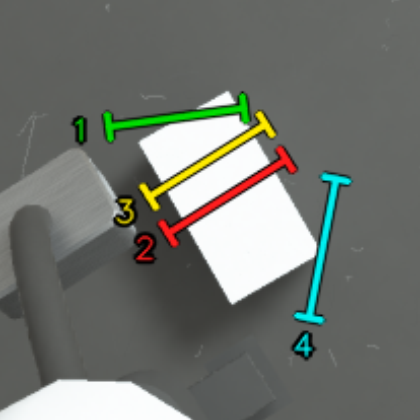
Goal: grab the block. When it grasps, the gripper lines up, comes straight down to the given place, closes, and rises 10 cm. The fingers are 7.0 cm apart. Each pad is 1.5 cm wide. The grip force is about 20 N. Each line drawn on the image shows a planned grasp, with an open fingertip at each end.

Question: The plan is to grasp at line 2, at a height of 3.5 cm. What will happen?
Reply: It's held firmly, and lifts cleanly.
